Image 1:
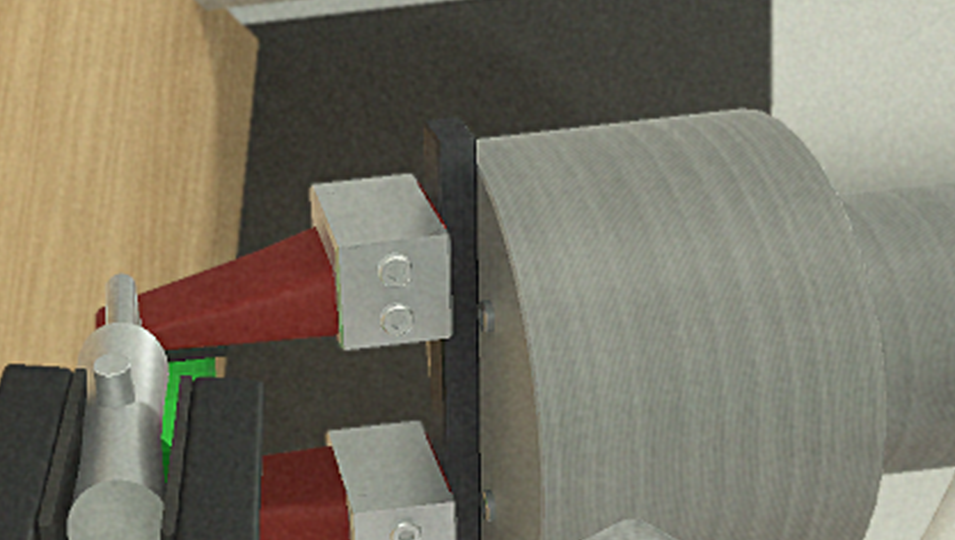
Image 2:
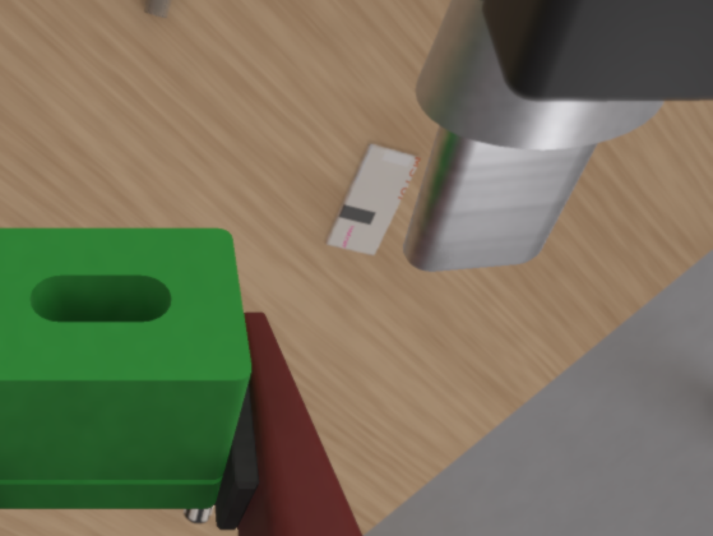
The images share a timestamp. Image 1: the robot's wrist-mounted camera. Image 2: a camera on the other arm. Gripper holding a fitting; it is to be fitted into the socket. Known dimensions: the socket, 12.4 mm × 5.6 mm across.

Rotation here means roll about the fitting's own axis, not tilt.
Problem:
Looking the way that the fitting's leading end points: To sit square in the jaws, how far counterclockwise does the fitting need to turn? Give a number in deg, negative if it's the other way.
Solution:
-7.2

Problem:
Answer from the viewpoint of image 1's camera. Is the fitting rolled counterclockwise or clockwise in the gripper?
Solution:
Counterclockwise

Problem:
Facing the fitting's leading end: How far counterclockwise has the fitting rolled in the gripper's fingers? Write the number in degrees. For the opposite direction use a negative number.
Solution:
-7.2

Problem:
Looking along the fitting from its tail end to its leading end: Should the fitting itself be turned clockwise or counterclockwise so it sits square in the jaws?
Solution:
Clockwise
